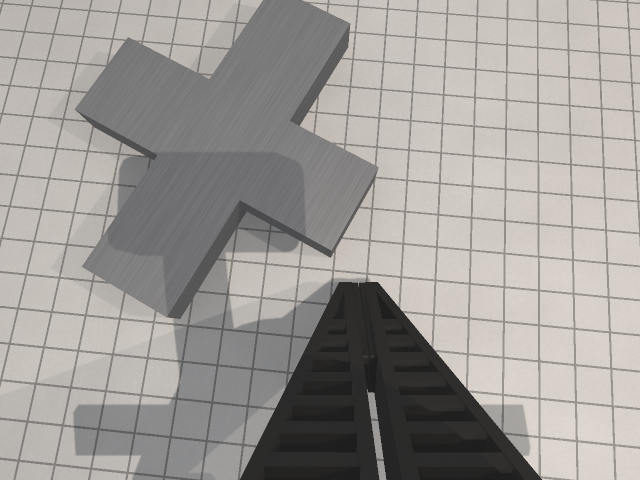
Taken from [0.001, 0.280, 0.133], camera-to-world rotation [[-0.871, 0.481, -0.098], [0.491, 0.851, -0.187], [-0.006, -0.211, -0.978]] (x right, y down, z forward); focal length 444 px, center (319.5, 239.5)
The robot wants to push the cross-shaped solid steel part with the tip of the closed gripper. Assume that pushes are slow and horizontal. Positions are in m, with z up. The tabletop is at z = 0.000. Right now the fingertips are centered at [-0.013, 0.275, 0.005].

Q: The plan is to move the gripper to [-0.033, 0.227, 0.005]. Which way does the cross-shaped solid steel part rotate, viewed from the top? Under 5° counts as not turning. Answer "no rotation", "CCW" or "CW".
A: CCW
